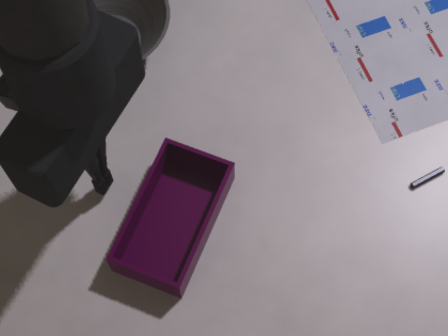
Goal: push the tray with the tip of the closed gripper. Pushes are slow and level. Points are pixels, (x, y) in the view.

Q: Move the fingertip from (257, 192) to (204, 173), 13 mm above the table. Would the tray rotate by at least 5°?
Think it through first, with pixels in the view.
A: In the view, it goes mostly left.
The center of mass is at (173, 218).
The push's line passes above the center of mass.
Pushing left, above the center of mass, turns it counterclockwise.
Answer: Yes
